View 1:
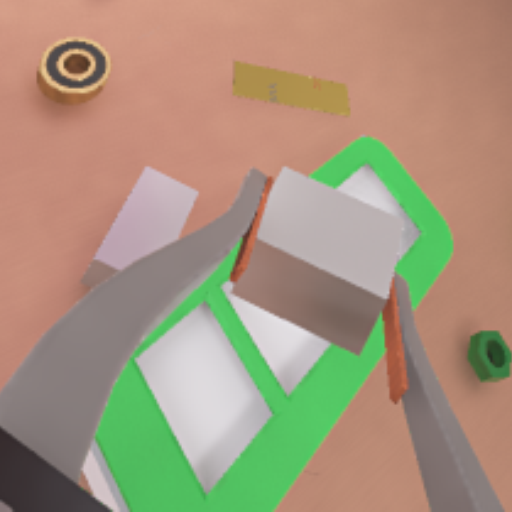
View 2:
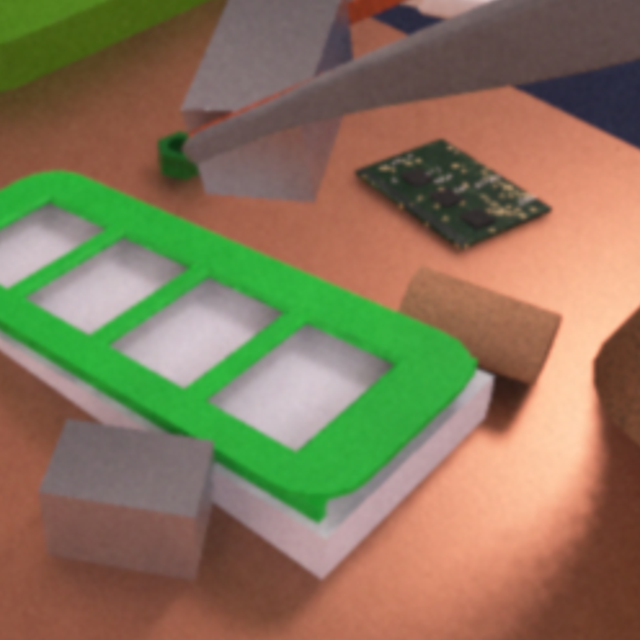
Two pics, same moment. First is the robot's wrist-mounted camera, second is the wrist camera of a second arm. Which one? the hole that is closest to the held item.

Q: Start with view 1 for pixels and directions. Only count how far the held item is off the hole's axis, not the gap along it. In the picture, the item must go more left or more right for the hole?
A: More right

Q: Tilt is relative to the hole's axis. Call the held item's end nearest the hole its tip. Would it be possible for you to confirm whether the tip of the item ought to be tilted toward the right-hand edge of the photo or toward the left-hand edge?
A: It ought to be tilted toward the left-hand edge.

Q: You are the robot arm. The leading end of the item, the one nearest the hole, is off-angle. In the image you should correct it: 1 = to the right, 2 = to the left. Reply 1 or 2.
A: 2

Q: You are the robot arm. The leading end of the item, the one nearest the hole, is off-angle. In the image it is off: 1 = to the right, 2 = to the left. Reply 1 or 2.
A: 1

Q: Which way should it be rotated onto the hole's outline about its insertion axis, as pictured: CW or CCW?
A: CW

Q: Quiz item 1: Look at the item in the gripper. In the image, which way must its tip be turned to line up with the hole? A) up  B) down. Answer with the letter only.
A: A

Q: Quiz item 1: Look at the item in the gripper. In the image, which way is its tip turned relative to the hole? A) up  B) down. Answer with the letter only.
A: B

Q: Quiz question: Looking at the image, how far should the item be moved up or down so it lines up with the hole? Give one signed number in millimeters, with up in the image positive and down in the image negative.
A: -4.6 mm

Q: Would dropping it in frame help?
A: Yes

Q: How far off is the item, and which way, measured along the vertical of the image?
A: 4.6 mm toward the top
